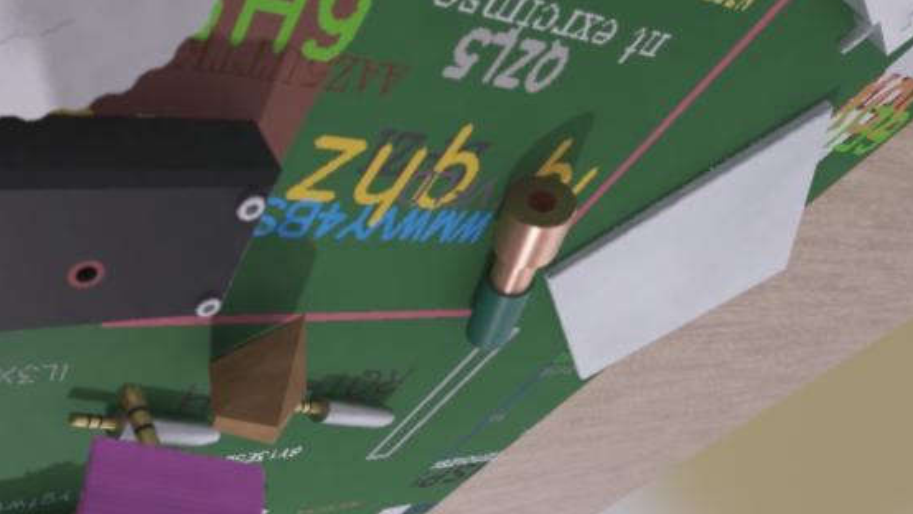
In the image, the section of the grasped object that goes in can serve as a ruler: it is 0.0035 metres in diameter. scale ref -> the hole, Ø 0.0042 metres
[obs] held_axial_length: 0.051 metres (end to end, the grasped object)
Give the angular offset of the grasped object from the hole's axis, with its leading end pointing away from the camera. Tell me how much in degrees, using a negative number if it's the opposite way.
0.0

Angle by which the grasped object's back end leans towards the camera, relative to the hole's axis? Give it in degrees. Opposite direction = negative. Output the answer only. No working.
0.0
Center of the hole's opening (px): x=86, y=274
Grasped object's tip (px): x=129, y=390
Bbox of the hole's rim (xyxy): [74, 265, 97, 282]
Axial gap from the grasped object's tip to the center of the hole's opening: 26 mm
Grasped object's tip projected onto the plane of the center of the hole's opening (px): x=86, y=274
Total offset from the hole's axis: 0 mm
